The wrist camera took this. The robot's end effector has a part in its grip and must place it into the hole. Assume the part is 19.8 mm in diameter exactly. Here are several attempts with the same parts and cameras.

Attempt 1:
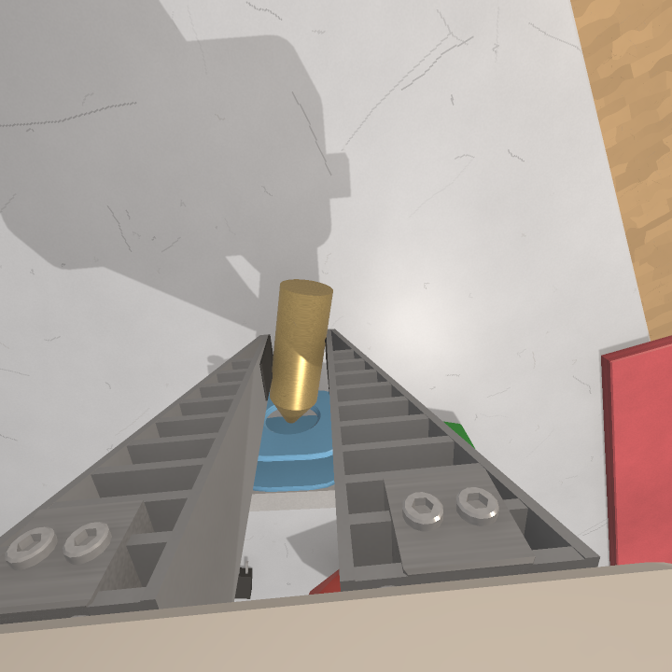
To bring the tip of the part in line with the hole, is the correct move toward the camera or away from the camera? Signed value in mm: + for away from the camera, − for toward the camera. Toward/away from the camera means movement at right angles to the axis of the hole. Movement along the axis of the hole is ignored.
4

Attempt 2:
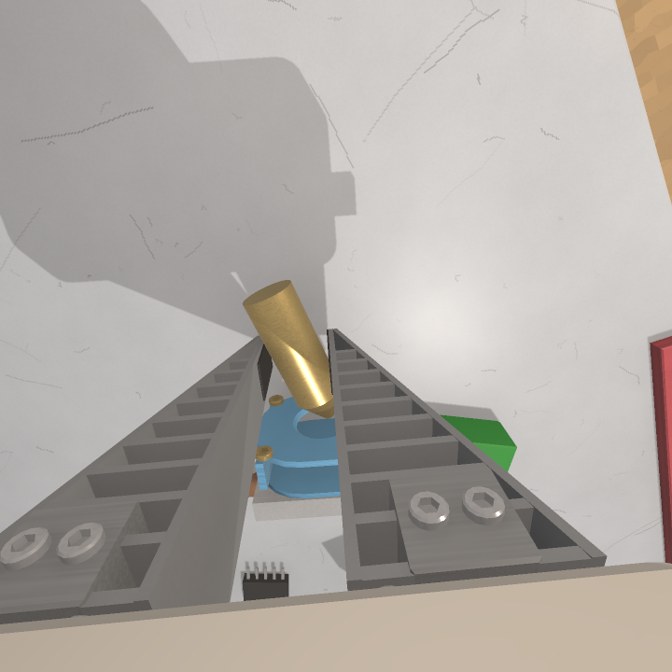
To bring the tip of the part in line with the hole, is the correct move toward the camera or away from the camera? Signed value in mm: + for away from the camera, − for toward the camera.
-2

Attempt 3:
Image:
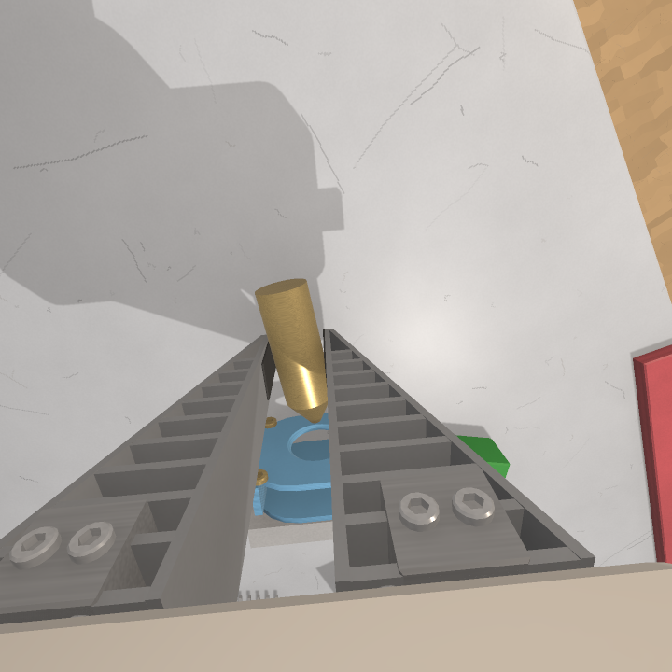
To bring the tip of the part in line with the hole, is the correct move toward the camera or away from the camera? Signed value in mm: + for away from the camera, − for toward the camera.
-4

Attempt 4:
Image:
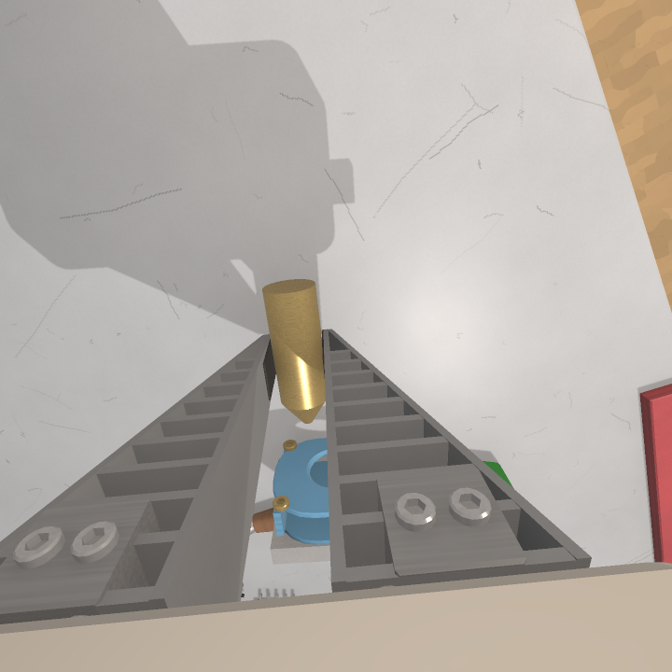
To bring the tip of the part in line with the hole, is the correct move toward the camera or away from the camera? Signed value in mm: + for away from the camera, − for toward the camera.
1

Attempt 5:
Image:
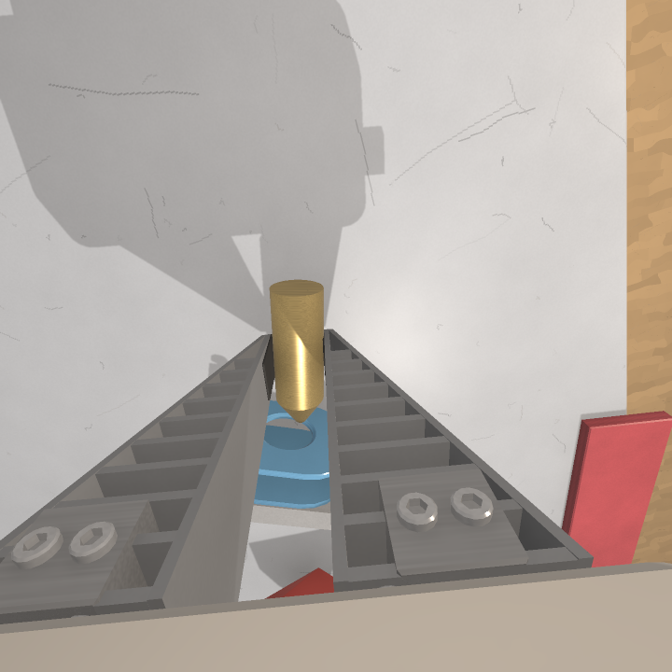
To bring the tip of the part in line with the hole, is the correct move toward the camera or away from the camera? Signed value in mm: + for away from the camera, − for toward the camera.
0

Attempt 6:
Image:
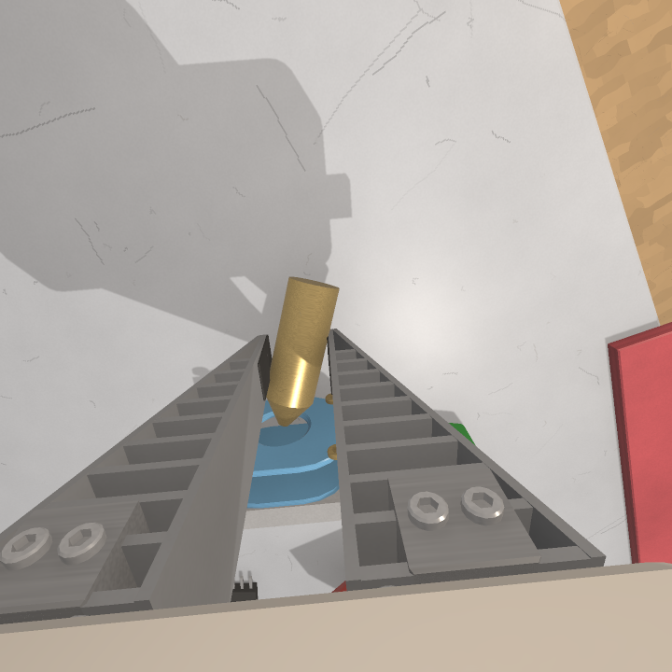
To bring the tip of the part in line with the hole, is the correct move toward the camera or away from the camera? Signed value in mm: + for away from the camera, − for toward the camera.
1

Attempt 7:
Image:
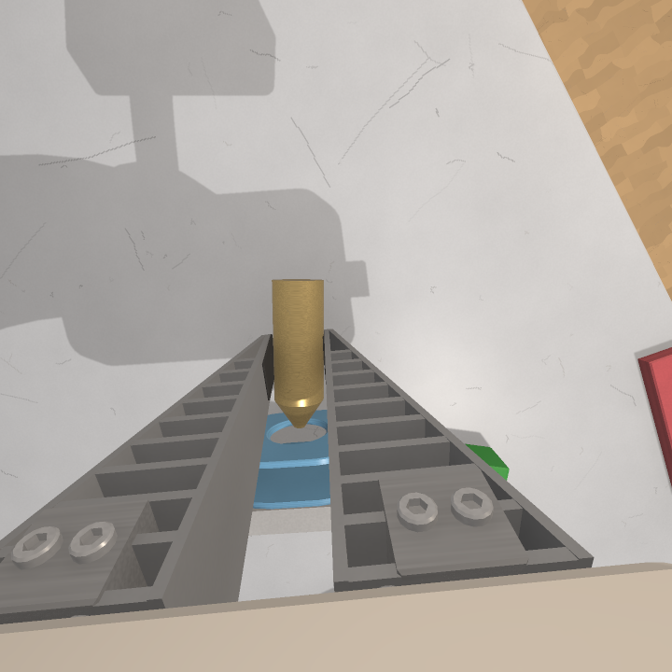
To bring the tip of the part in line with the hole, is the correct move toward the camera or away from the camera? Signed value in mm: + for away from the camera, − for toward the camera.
-2

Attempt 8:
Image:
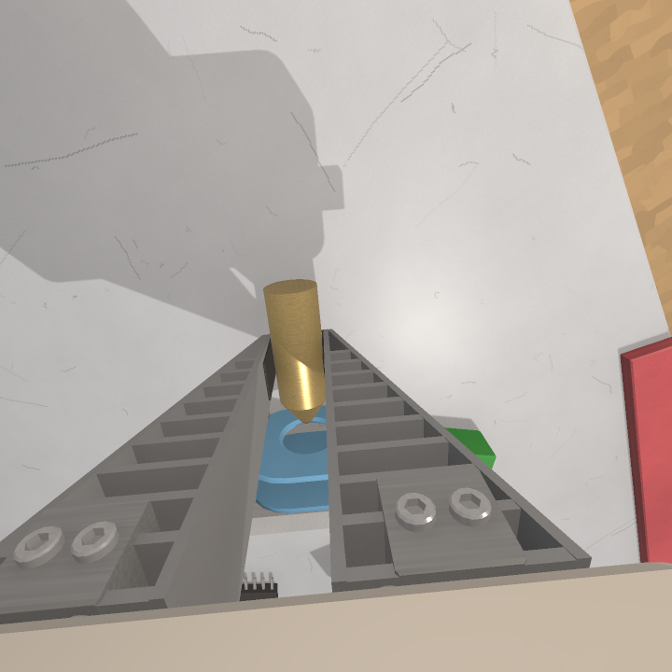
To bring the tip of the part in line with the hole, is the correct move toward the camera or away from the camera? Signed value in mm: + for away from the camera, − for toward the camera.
0
